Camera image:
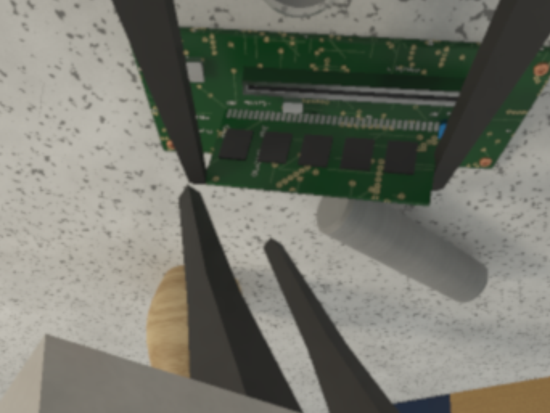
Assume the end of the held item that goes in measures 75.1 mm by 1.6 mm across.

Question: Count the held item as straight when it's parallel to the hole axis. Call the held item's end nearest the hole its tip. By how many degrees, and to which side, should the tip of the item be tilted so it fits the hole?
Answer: 8.5° to the left

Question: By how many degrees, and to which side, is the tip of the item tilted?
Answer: 8.5° to the right

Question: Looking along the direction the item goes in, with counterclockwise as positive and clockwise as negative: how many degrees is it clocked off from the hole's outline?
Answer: 7.5°

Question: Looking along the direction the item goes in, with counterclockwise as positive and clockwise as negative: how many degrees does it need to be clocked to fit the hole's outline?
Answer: -7.5°

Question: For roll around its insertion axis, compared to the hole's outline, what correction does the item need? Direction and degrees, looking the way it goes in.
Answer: Clockwise 7.5°

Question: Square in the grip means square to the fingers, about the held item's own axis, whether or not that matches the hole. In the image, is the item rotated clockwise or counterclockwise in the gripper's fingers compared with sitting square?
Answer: counterclockwise

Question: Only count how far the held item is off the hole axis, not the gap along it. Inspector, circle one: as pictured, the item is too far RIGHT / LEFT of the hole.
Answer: Left

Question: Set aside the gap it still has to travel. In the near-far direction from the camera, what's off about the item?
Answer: It's too far from the camera.

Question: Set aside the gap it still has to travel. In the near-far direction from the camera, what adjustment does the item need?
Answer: Move it nearer the camera.

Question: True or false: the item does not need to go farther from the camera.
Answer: True
